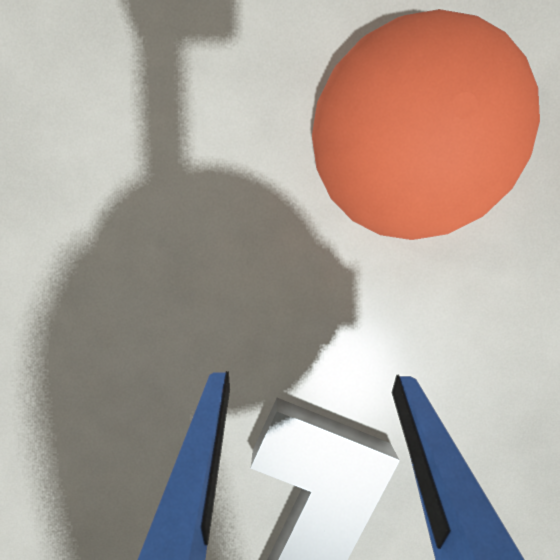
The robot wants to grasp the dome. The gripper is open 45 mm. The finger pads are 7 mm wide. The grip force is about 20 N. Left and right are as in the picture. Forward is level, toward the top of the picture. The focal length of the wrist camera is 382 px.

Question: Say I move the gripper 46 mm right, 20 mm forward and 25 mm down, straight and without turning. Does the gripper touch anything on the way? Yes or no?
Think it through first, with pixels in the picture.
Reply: Path of the gripper's tip: (311, 381) to (445, 292)
Height above the table: 45 mm to 19 mm
Nothing is in the way.
Answer: No
